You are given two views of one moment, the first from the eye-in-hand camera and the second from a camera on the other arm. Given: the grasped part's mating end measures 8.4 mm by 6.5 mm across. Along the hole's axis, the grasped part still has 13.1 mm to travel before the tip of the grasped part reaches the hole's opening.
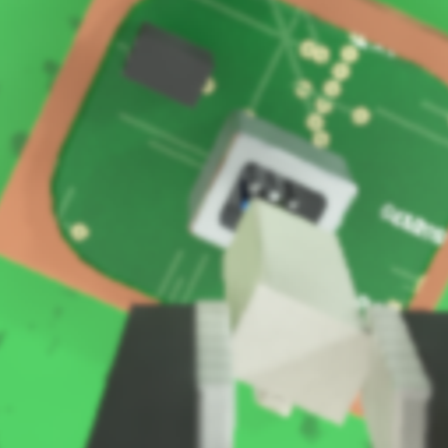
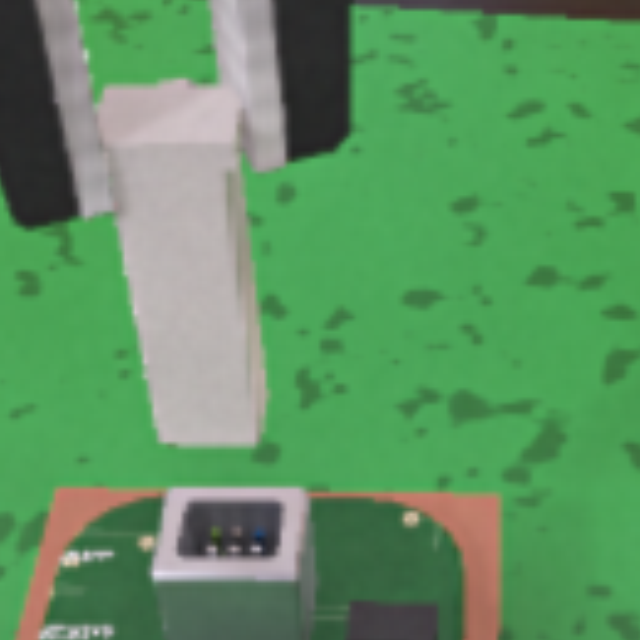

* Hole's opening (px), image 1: (272, 210)
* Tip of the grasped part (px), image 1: (279, 247)
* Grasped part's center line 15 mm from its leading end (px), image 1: (289, 299)
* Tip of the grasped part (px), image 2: (214, 419)
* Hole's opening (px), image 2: (230, 528)
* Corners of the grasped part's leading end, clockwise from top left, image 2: (169, 392), (268, 393), (260, 448), (157, 446)
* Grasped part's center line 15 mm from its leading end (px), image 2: (191, 271)
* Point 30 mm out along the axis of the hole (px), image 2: (186, 250)
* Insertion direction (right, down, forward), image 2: [0.07, 0.63, 0.77]
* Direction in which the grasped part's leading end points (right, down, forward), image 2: [0.07, 0.63, 0.77]
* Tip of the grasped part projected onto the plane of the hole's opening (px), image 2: (231, 528)
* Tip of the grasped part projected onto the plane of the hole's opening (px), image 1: (272, 210)
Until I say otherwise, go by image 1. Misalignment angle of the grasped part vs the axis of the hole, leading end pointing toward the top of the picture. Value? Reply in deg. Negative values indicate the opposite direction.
-0.1
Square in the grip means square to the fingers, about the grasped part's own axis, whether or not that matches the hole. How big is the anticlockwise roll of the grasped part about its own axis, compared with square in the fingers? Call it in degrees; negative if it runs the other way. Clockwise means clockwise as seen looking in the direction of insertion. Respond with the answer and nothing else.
-23.9
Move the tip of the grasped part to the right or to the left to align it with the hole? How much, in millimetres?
0.0 mm
